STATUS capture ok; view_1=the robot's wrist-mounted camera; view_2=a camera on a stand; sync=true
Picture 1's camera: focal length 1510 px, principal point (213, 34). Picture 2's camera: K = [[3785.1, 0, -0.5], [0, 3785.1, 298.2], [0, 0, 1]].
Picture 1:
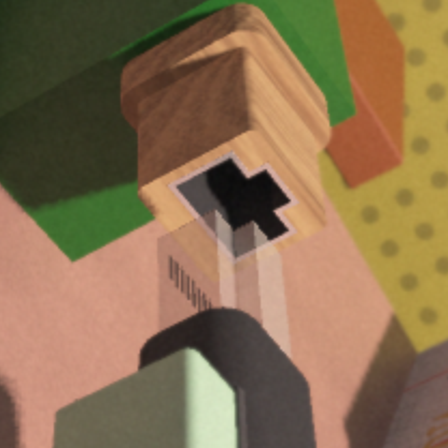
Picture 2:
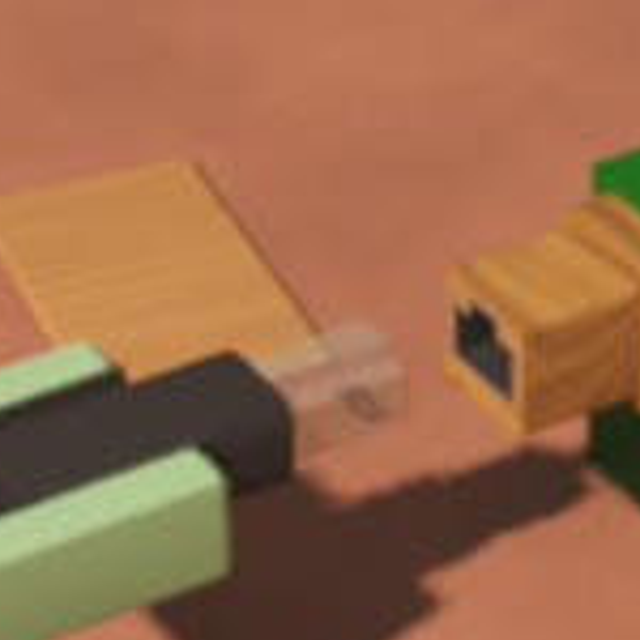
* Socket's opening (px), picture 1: (233, 208)
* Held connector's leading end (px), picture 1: (218, 260)
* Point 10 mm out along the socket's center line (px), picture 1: (237, 271)
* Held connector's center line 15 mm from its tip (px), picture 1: (224, 371)
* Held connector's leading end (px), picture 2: (379, 371)
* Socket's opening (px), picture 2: (483, 353)
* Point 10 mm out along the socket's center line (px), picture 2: (405, 380)
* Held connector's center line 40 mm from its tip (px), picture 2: (57, 485)
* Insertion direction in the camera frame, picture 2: [0.89, -0.30, 0.35]
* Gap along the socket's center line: 11.3 mm
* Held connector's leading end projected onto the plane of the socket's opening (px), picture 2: (467, 340)
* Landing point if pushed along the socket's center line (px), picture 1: (214, 189)

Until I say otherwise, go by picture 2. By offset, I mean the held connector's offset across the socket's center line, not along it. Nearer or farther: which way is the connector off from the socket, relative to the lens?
Farther
